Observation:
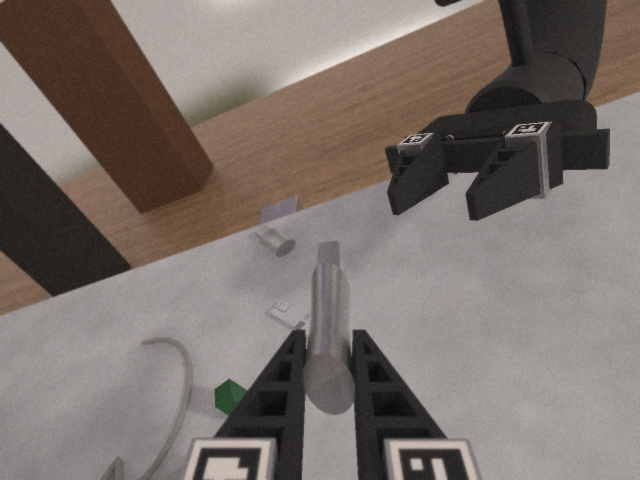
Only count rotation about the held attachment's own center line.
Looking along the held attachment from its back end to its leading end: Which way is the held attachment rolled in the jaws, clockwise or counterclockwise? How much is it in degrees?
Counterclockwise, 10°

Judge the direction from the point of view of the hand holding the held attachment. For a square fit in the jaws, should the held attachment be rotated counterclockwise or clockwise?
Clockwise
